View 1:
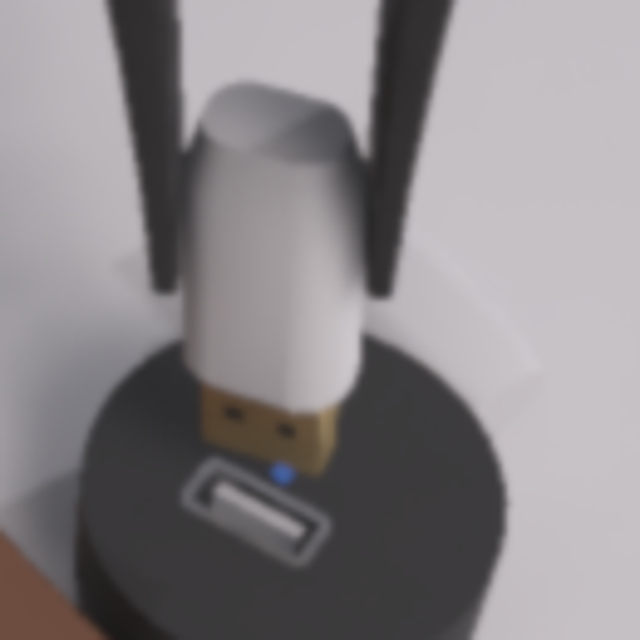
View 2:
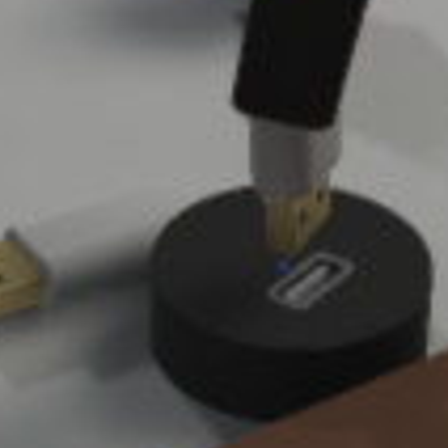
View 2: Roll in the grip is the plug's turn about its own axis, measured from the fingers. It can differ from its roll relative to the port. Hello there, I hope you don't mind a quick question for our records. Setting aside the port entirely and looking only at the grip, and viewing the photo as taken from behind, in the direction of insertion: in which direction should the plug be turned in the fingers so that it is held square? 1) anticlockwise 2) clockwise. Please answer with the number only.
1
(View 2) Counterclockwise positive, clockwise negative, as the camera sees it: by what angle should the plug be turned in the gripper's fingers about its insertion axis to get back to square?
21°
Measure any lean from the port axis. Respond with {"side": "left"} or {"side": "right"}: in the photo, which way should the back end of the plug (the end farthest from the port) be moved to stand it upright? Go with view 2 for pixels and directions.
{"side": "right"}
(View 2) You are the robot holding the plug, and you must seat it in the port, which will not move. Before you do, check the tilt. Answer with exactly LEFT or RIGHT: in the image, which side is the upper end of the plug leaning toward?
LEFT
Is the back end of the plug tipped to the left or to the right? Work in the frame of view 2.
left
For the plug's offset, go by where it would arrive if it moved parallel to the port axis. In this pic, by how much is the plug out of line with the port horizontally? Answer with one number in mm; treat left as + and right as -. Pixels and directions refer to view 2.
+2.2 mm
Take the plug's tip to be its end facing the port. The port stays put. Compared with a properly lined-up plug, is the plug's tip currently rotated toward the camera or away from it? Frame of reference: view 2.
The tip is rotated 5° away from the camera.
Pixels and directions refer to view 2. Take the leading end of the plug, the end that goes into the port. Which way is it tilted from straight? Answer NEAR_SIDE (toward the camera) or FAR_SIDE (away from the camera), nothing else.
FAR_SIDE
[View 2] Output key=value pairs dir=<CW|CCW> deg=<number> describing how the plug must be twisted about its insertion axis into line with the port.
dir=CW deg=8
